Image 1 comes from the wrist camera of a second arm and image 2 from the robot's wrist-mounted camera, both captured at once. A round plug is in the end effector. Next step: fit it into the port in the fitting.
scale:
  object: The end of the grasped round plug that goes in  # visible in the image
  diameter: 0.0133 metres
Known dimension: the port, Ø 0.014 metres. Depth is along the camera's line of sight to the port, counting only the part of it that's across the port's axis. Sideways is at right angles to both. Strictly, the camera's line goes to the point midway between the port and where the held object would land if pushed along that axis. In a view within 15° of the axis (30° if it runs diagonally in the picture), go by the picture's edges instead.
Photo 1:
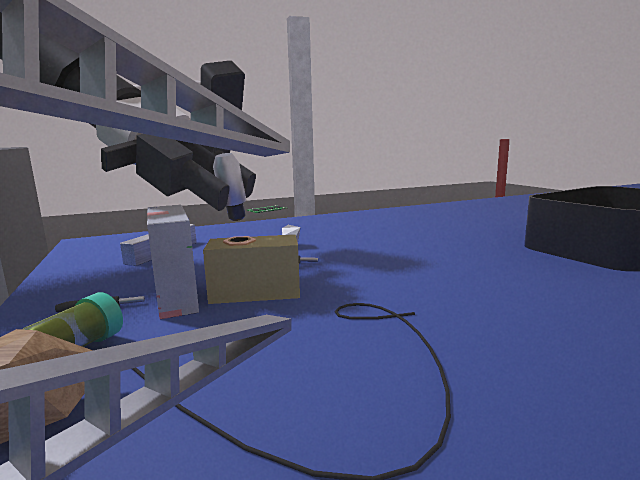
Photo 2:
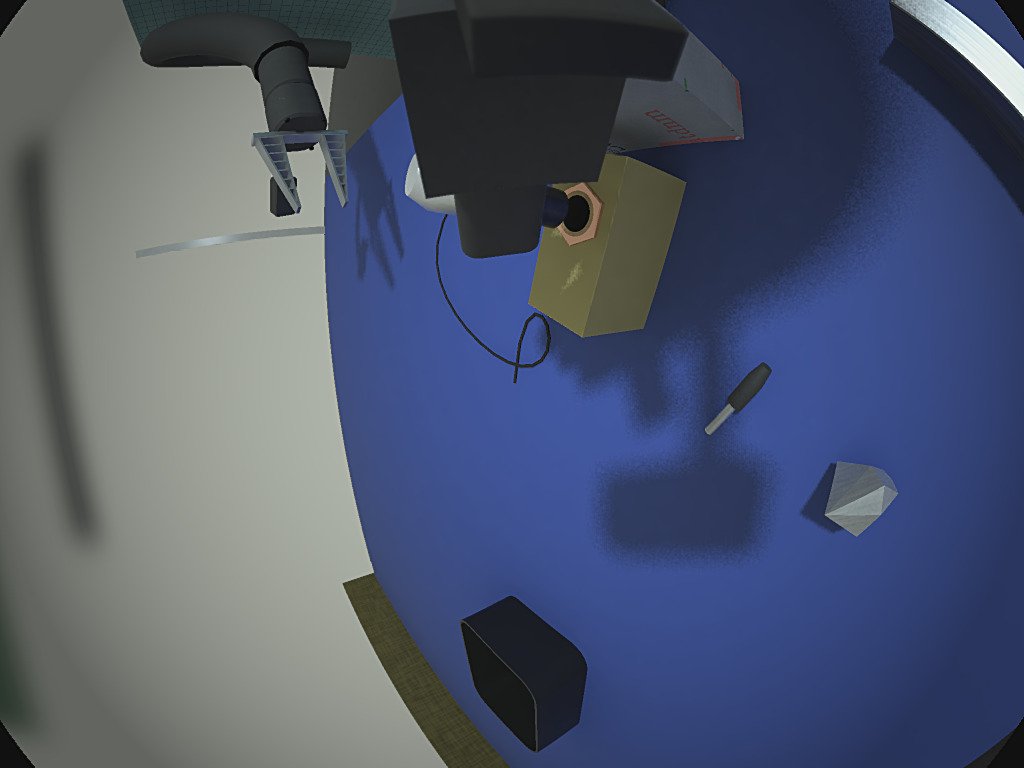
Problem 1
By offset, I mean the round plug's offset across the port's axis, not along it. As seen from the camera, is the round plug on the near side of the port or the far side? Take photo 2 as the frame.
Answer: near

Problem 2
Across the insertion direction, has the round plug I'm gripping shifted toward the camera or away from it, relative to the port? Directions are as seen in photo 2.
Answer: It has shifted toward the camera.

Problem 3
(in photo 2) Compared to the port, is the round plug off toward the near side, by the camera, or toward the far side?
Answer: Toward the near side, 7 mm.

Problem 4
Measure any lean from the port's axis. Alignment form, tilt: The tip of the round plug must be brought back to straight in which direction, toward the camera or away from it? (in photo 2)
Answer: The tip must be brought back 8° away from the camera.

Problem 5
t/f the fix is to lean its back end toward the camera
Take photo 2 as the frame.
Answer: true

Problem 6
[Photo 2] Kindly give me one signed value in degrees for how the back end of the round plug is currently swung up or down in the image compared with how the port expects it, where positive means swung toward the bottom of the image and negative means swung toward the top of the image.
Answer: -7°
